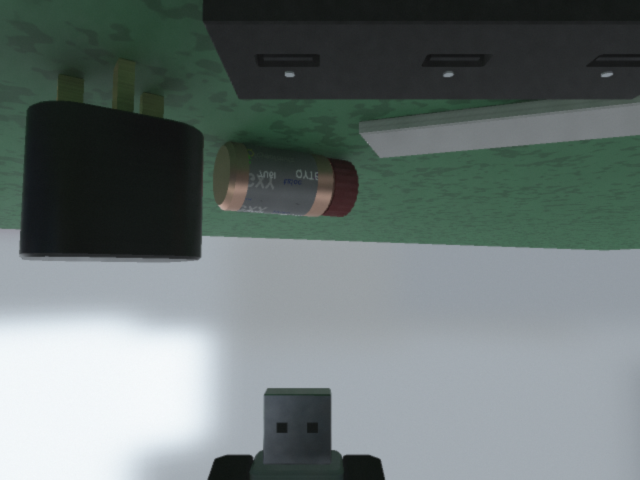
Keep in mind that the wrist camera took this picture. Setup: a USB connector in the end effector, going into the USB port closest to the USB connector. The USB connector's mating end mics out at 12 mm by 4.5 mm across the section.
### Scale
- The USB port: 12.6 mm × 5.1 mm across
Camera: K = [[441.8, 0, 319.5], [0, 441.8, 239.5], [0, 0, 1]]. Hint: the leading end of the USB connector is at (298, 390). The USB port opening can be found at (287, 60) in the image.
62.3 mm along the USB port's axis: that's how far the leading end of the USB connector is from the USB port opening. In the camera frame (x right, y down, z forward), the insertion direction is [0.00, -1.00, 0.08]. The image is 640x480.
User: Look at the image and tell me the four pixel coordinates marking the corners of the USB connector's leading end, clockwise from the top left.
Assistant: (266, 387), (330, 387), (331, 394), (263, 394)

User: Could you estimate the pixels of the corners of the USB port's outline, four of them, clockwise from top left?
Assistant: (253, 54), (320, 54), (320, 66), (257, 66)

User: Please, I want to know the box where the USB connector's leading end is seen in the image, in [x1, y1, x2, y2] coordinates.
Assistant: [263, 387, 331, 394]

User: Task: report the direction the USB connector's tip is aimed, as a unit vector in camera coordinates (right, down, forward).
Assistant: [0.00, -1.00, 0.08]

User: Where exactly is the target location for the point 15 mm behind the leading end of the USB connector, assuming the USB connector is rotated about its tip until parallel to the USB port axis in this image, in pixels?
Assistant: (297, 477)

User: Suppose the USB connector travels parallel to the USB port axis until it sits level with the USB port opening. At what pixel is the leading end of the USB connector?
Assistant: (299, 58)

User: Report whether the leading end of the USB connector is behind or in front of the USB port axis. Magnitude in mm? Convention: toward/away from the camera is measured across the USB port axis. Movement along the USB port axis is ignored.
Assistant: In front, 1.2 mm

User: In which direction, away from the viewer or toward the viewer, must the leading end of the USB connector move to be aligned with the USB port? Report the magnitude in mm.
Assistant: Away, 1.2 mm

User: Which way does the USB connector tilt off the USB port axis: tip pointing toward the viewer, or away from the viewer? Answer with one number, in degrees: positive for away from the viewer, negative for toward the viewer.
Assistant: 0.0

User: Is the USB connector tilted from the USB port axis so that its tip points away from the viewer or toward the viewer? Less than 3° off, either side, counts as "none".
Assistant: none

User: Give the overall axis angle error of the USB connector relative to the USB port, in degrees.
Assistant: 0.1°
